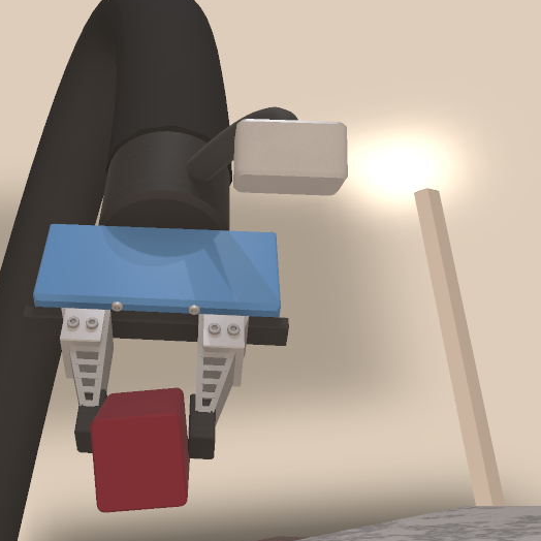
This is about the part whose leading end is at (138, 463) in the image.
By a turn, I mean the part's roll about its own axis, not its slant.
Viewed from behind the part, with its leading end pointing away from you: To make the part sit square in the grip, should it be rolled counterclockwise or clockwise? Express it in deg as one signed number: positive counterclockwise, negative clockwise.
8
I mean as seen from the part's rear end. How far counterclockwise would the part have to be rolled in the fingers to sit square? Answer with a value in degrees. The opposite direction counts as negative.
8
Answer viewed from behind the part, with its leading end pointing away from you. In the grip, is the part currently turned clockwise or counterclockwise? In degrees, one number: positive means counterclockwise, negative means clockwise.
-8
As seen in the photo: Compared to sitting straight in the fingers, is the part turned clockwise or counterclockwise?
counterclockwise
